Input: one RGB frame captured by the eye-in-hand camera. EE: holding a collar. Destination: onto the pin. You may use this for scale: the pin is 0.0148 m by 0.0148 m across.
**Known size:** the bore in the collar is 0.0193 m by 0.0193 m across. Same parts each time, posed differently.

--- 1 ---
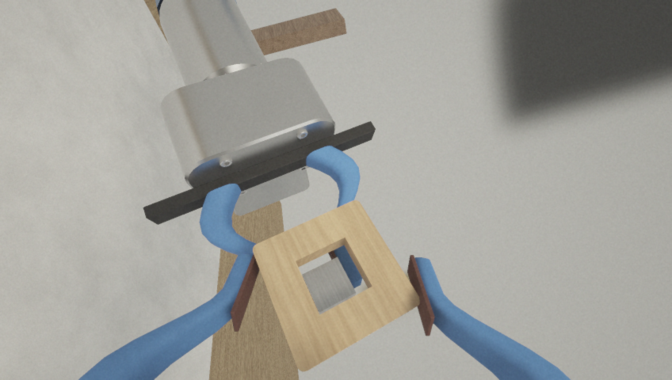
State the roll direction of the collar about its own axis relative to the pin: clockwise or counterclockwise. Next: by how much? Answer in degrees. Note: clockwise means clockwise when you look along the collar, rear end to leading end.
0.0°

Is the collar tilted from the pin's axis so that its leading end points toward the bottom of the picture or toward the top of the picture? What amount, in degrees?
0.1° up

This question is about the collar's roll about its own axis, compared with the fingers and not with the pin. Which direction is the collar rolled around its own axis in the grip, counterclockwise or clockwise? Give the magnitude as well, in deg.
28.3° counterclockwise

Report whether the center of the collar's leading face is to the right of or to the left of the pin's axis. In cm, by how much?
0.16 cm right

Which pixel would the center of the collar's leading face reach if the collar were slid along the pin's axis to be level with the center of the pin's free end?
[333, 280]

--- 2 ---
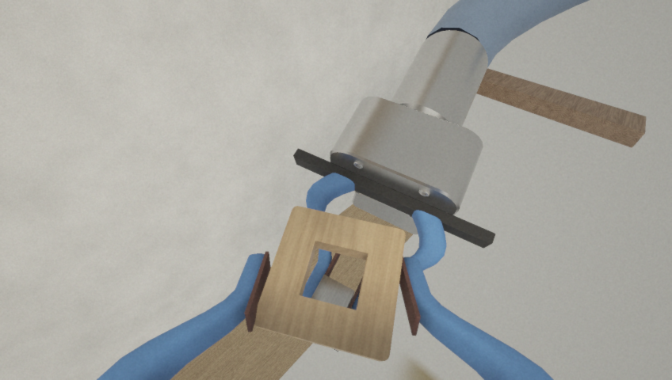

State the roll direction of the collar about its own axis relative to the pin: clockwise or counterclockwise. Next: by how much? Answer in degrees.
14.1° counterclockwise

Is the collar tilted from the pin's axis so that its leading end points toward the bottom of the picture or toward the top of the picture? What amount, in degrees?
1.8° up

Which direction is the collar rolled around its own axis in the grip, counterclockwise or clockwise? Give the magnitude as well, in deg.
12.6° clockwise

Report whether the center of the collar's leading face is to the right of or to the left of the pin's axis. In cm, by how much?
0.12 cm right

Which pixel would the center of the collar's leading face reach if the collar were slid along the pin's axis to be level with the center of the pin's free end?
[333, 292]
